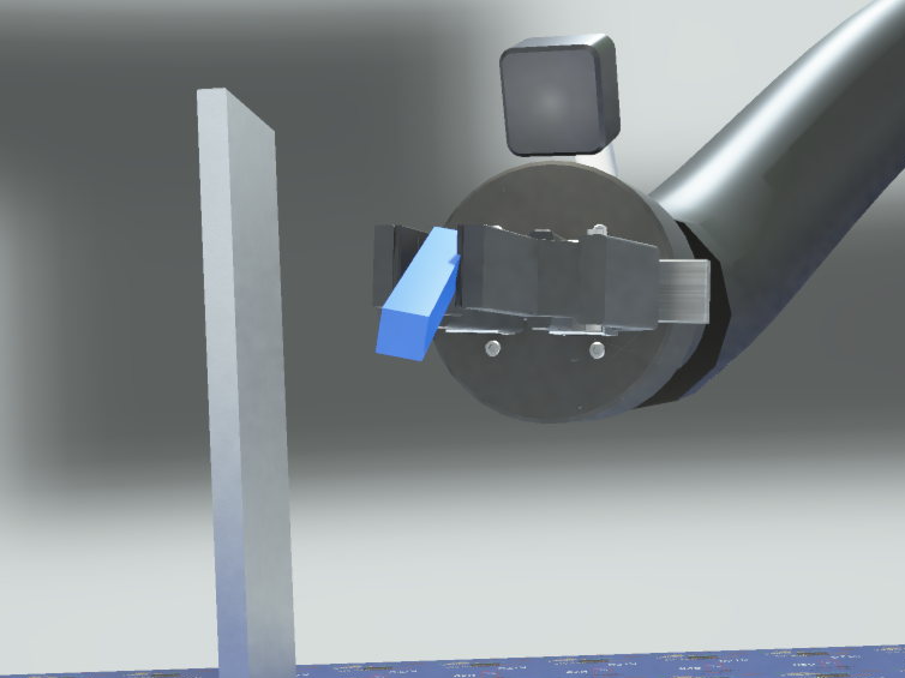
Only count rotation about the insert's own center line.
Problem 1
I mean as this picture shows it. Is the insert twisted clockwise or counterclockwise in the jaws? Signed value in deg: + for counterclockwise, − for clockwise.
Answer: -13.9
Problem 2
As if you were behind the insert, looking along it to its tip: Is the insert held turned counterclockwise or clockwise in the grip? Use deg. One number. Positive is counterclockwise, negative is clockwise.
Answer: 13.9
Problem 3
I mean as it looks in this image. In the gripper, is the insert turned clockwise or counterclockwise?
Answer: Clockwise
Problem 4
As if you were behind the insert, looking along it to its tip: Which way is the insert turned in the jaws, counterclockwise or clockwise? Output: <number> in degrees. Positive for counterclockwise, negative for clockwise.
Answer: 13.9
